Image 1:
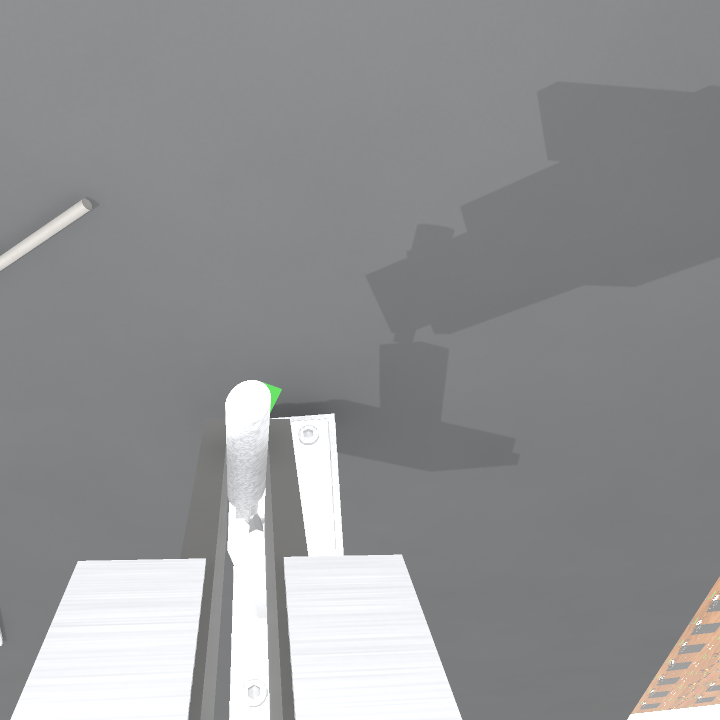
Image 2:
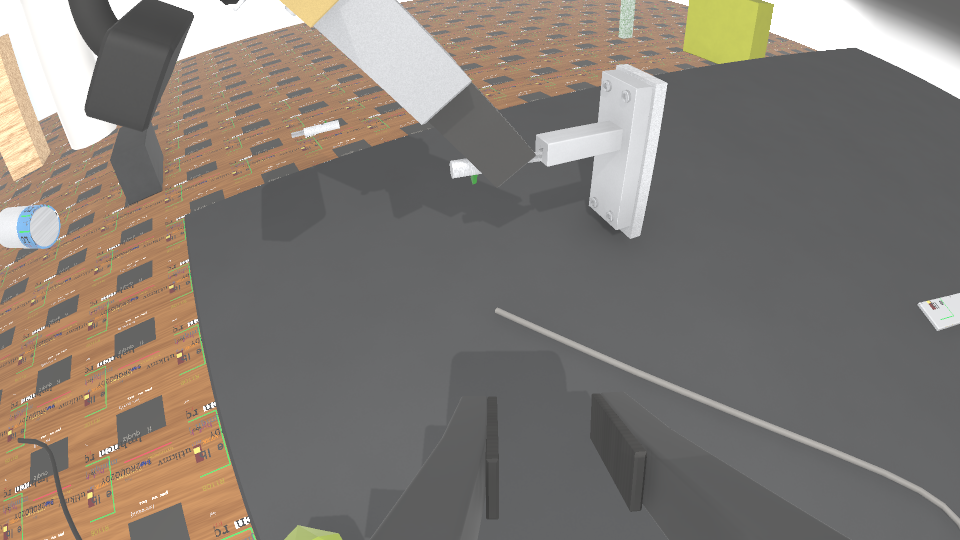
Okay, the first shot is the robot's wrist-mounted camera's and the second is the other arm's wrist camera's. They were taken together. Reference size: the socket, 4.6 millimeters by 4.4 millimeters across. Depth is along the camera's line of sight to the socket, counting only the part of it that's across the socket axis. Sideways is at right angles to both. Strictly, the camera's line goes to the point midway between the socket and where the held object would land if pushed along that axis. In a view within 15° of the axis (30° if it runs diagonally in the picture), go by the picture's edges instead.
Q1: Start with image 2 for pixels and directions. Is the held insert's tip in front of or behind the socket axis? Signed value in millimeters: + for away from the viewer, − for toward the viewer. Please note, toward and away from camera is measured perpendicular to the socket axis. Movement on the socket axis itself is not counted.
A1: -1
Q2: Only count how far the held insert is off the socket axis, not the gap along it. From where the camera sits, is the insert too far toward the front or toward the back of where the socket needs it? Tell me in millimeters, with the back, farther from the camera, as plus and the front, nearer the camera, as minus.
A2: -1 mm
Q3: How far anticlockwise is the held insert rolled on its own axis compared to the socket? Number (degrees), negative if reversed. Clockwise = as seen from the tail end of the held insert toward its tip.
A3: -23
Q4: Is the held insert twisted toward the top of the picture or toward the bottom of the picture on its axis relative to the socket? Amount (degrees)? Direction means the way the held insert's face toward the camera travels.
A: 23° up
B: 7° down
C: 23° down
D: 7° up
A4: C
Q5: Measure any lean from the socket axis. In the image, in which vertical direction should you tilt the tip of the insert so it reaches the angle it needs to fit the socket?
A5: Up
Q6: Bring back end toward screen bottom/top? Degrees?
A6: Toward screen bottom, 5°
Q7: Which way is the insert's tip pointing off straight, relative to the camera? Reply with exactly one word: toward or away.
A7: toward
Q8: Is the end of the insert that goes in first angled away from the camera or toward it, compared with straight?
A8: toward
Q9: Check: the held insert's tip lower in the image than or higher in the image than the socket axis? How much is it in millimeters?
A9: 2 mm lower
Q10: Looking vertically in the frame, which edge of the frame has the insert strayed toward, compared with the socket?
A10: The bottom edge
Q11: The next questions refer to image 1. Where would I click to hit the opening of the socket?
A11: (256, 523)
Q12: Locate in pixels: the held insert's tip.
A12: (246, 513)
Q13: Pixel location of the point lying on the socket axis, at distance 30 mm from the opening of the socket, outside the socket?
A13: (230, 445)
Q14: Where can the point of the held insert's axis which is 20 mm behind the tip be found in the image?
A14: (247, 462)
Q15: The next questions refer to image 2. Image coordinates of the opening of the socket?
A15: (541, 150)
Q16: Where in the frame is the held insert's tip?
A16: (540, 156)
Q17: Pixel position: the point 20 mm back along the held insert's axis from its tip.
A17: (496, 162)
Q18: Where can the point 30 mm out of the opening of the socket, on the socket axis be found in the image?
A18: (477, 165)
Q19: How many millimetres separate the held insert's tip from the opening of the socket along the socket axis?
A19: 1 mm
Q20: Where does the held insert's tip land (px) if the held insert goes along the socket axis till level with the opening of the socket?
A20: (543, 155)
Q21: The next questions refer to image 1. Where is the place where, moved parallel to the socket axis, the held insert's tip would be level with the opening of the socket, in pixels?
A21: (247, 516)
